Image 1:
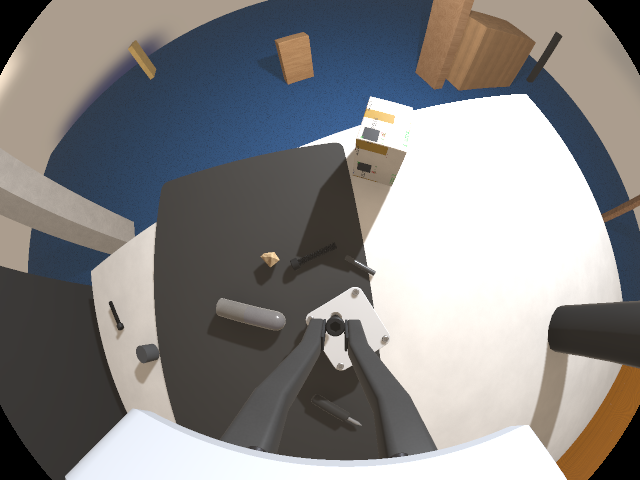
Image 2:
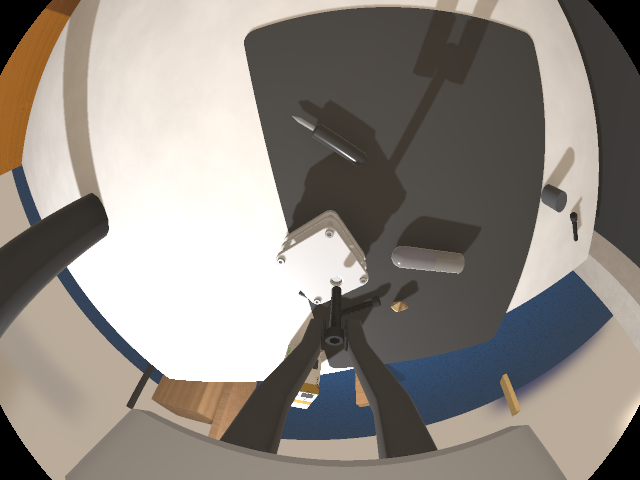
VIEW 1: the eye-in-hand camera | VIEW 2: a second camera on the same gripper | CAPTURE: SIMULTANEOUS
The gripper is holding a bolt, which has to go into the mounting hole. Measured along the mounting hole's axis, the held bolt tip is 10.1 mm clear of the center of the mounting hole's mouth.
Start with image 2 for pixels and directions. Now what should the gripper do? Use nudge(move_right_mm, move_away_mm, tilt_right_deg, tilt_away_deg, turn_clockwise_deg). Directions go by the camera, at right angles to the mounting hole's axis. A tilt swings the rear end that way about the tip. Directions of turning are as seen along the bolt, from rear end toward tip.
nudge(0.0, -0.2, 0, 0, 0)
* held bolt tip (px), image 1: (335, 319)
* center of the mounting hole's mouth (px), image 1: (335, 318)
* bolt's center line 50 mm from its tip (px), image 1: (335, 326)
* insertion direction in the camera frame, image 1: [0.07, 0.25, 0.97]
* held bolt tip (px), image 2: (336, 289)
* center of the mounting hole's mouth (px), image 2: (336, 281)
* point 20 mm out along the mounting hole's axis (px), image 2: (336, 297)
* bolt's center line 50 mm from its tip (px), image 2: (334, 340)
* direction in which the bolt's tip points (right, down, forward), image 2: [0.08, -0.48, 0.87]
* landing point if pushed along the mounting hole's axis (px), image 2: (336, 281)
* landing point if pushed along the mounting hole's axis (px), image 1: (335, 317)
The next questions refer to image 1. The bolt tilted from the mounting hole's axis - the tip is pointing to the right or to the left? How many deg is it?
0°
